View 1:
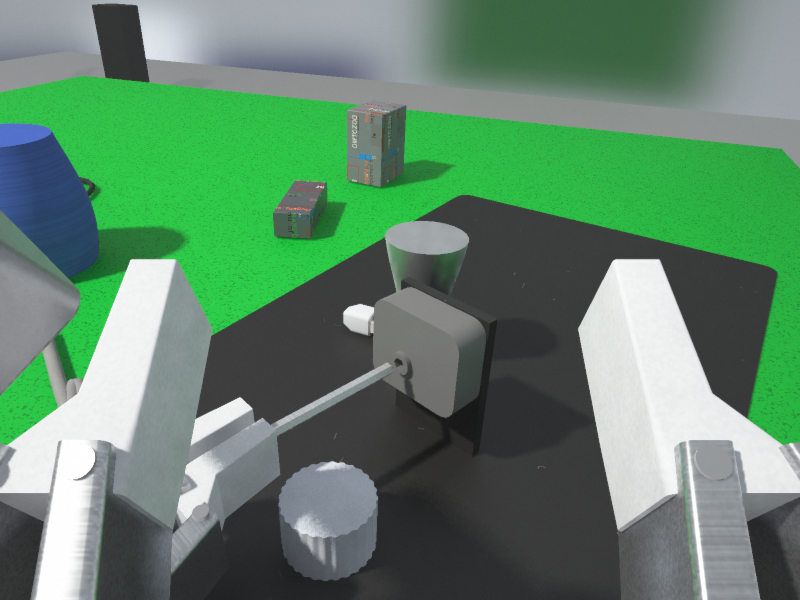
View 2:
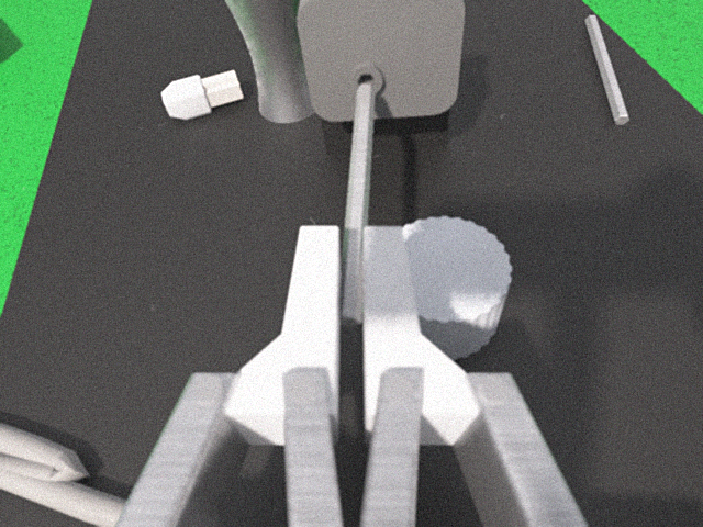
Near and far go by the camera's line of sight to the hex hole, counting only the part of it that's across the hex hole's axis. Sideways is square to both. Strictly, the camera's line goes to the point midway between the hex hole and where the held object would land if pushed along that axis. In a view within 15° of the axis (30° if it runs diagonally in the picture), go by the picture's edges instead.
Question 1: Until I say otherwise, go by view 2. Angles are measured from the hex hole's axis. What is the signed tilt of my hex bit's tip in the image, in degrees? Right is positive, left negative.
3°
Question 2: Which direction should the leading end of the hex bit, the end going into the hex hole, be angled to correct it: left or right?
left
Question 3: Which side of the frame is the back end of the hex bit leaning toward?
Left
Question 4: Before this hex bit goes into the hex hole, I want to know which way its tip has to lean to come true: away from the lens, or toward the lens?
Away from the lens
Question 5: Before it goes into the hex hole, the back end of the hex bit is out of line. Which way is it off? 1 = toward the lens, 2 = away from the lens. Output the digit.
2
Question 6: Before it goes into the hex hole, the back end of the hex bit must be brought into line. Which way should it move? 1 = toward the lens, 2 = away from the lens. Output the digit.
1
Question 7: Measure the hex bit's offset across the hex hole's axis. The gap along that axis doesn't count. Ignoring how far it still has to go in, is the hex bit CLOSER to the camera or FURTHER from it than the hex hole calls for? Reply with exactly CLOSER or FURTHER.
CLOSER
